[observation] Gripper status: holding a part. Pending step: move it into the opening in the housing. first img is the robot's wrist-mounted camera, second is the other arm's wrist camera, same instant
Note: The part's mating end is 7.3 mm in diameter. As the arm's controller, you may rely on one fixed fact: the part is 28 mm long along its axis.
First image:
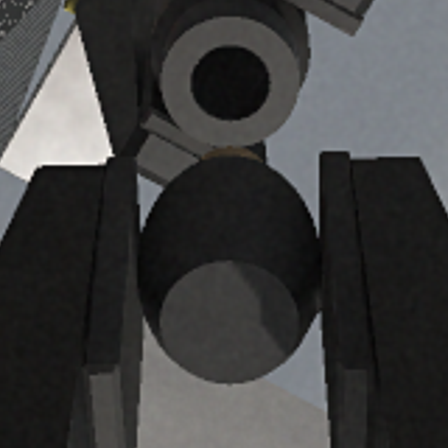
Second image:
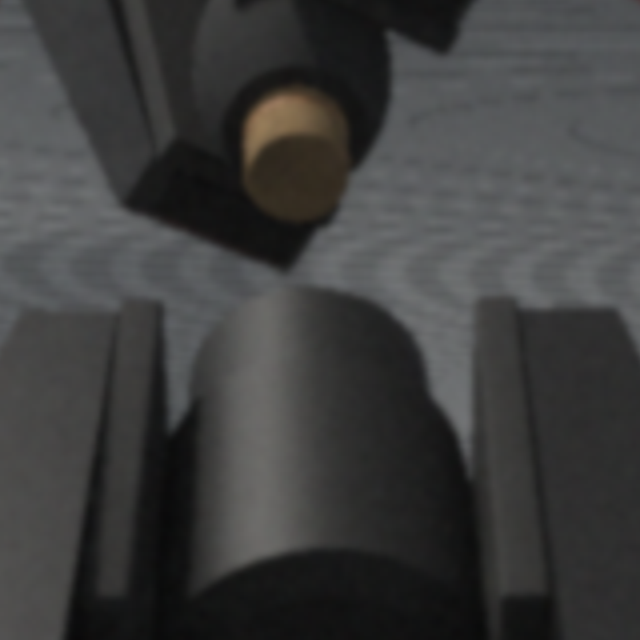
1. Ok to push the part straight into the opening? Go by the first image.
Yes. It's lined up and straight, so slide it straight in.
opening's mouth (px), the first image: (230, 83)
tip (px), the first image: (229, 182)
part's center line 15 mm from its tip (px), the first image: (229, 252)
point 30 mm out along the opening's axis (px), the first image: (229, 196)
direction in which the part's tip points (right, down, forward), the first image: [0.02, -0.39, 0.92]
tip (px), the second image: (298, 177)
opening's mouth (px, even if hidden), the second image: (309, 389)
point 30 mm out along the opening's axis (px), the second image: (297, 155)
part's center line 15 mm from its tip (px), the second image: (293, 81)
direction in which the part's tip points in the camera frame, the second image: [0.03, 0.53, -0.85]
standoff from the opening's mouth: 27 mm
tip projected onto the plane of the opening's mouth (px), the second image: (309, 389)
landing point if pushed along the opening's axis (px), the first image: (230, 83)
